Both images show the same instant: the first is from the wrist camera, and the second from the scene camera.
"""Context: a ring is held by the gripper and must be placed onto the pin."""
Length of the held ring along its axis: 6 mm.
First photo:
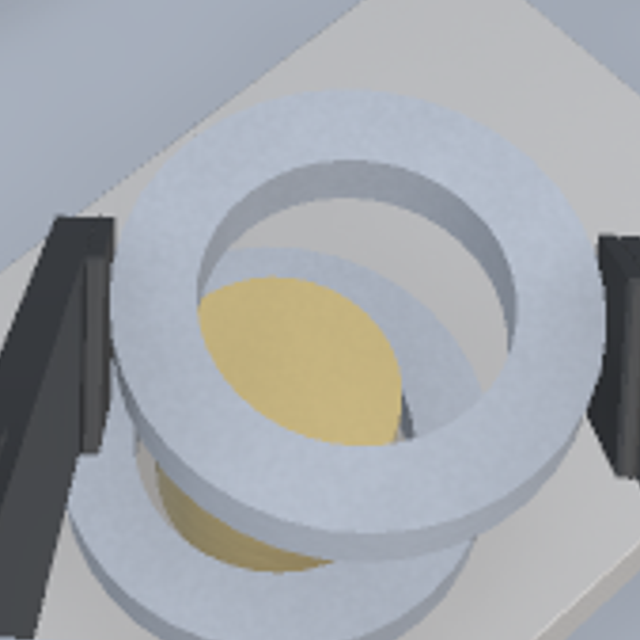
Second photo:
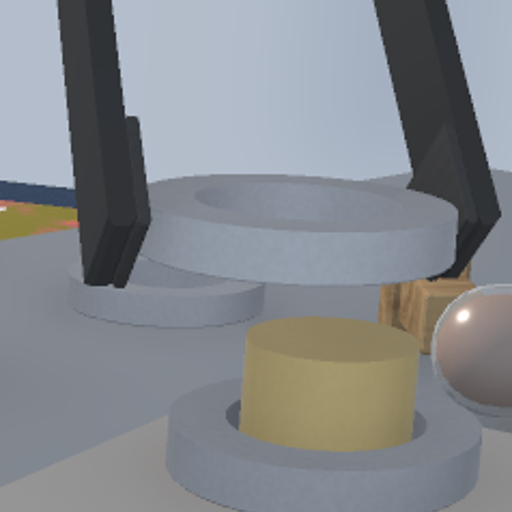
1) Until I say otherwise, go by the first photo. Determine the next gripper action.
Move the ring 5.8 mm left. Then slide it straight on.
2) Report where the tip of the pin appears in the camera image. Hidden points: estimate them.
(276, 388)
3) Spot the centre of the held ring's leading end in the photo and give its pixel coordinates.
(351, 332)
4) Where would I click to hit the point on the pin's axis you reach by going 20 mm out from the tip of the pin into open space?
(281, 276)
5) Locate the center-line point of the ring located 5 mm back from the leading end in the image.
(354, 304)
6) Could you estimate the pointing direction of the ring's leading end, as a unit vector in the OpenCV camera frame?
[0.04, 0.54, 0.84]
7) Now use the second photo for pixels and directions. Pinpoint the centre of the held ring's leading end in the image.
(295, 250)
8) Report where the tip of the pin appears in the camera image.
(333, 338)
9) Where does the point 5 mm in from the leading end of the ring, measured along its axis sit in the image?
(298, 210)
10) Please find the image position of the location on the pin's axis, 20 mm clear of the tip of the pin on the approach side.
(346, 178)
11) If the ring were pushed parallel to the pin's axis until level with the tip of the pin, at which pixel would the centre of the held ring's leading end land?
(288, 339)
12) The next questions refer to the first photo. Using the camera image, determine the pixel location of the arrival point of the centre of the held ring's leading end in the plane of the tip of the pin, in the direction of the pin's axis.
(344, 391)
